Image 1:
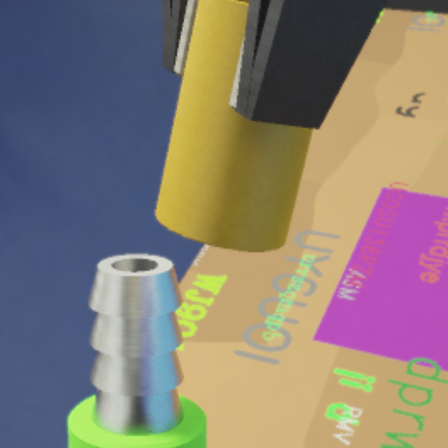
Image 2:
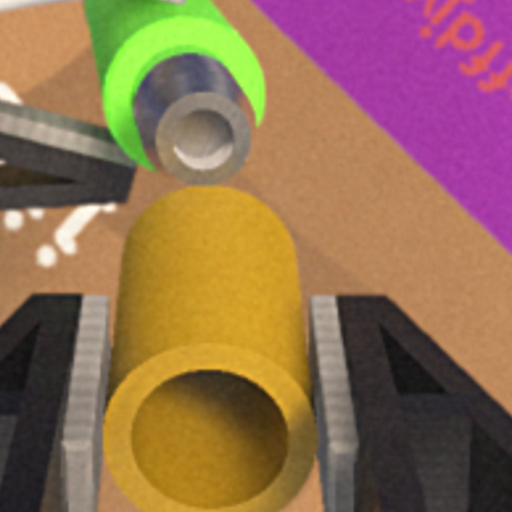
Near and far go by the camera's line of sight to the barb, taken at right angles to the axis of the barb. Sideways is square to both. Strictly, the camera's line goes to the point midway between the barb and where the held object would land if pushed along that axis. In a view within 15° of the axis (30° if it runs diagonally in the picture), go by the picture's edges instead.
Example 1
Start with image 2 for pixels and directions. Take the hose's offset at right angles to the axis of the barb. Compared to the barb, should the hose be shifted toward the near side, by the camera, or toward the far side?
Toward the near side, 11.3 mm.
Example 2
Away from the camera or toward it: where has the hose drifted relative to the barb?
Away from it
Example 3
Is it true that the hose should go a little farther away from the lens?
No
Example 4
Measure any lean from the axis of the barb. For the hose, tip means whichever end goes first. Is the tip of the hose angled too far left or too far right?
Too far right
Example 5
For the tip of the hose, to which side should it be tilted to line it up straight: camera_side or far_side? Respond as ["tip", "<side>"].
["tip", "far_side"]
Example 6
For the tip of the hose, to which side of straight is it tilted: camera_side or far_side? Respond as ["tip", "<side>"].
["tip", "camera_side"]
